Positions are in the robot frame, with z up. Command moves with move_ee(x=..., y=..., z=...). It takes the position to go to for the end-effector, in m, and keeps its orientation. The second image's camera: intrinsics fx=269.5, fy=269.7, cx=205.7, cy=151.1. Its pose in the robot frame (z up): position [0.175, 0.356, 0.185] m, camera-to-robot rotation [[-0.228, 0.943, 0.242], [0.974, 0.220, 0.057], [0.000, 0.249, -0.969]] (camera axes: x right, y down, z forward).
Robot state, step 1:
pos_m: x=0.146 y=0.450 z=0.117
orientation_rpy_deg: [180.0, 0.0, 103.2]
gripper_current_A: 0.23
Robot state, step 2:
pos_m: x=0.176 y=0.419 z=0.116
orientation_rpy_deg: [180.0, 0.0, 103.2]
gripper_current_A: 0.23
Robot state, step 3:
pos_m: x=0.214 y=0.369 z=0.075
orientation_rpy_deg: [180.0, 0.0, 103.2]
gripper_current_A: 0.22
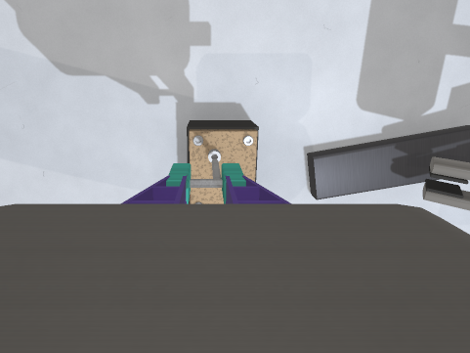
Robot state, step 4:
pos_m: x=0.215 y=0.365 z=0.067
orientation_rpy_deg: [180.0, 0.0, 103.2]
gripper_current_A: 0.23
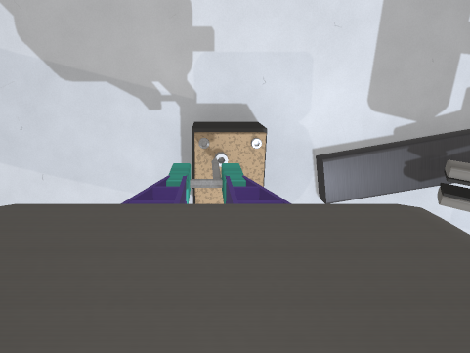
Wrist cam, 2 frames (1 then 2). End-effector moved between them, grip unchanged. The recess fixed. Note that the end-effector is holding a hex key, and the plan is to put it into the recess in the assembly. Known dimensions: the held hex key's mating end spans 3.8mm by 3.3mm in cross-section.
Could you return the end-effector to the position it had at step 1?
move_ee(x=0.146, y=0.450, z=0.117)
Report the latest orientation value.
[180.0, 0.0, 103.2]
